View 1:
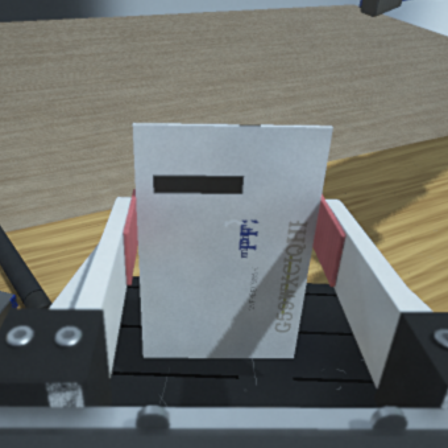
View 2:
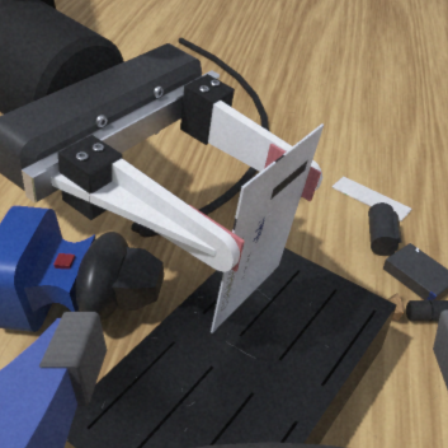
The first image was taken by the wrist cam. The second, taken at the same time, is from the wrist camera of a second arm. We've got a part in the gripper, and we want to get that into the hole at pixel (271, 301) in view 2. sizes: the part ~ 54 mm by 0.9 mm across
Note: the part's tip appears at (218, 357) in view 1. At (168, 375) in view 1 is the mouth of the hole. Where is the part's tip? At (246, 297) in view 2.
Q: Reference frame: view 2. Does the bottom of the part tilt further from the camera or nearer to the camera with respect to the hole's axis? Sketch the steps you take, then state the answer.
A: If it were straight, the part would be seen about 40° from end-on
It's seen about 39° from end-on
Its top leans 40 - 39 = 1° nearer to the camera, so its bottom points further from the camera
Final answer: Further

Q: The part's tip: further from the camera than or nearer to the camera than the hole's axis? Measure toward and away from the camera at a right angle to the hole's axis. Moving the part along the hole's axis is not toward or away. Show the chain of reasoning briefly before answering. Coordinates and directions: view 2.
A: View 2: bottom at (246, 297), hole at (271, 301)
View 1: bottom at (218, 357), hole at (168, 375)
Let g be the gap along the axis, d the offset away from view 2's camera, and s the offset to the right in view 2
s ≈ -12.4 mm
In view 2 it looks 0.8 mm out along the axis: 0.64 g + 0.76 d + 0.03 s = 0.8
In view 1 it looks 6.6 mm out along the axis: 0.56 g - 0.44 d + 0.71 s = 6.6
Solving: g = 17.3 mm, d = -13.0 mm
Final answer: Nearer

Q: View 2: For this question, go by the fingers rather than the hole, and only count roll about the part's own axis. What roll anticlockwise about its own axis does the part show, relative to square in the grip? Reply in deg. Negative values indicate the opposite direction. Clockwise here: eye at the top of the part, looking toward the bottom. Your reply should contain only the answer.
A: 0

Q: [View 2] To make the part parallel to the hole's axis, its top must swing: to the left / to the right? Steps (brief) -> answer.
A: Bottom at (246, 297)
50 mm back along its center line: (267, 222)
If it were straight, that would be at (250, 217)
The difference has a component of 17.1 px to the right
At about 2.44 px/mm, that's 17.1 / 2.44 = 7.0 mm
Its top leans asin(7.0 / 50) = 8° that way, so its bottom points to the left
Final answer: Left
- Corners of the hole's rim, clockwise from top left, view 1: (100, 371), (236, 375), (236, 378), (99, 374)
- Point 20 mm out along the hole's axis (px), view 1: (170, 342)
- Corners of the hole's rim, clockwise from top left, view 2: (297, 270), (299, 271), (242, 335), (239, 334)
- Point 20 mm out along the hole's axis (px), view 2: (274, 274)
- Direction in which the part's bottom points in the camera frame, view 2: [-0.18, 0.67, 0.72]
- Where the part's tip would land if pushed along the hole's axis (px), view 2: (245, 319)
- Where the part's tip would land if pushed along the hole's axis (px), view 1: (214, 385)

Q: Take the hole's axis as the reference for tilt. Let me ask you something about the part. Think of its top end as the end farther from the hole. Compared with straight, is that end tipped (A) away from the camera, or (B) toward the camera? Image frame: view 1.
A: A

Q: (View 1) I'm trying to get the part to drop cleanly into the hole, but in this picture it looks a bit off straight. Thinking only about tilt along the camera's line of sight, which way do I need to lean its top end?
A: Toward the camera
